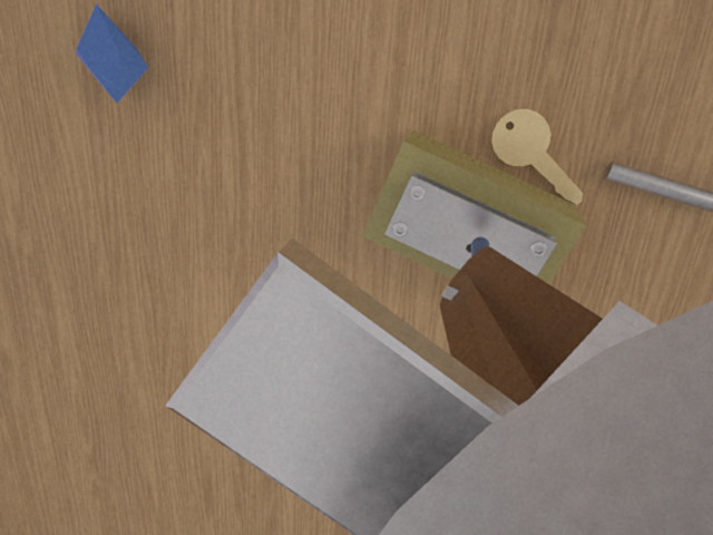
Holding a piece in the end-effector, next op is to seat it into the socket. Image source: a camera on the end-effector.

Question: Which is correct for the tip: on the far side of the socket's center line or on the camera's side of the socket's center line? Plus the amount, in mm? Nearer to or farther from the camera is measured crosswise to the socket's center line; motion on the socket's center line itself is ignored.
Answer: 7 mm to the camera's side
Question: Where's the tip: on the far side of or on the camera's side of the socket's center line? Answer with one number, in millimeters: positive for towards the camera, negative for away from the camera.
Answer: 7
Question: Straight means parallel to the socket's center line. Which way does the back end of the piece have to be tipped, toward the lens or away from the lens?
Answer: Away from the lens
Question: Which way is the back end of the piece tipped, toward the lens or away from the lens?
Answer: Toward the lens
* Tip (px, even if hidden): [480, 240]
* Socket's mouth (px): [470, 248]
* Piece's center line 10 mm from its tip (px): [480, 246]
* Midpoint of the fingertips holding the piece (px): [483, 287]
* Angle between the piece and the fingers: 10°
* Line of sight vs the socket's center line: 19°
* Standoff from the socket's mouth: 10 mm
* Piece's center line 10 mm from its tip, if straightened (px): [479, 248]
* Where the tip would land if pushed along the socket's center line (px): [480, 233]
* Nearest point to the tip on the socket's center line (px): [470, 256]
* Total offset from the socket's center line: 8 mm
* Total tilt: 5°
